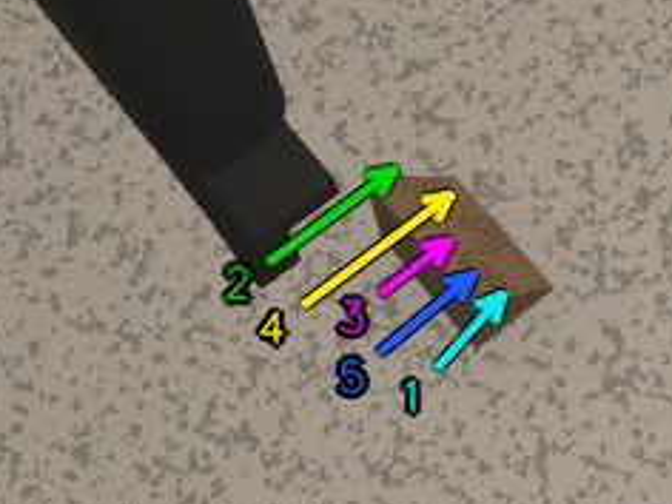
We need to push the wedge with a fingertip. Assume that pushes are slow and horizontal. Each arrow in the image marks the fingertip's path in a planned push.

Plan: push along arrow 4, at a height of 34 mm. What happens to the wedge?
It slides, and turns clockwise by about 40° (seen from above).
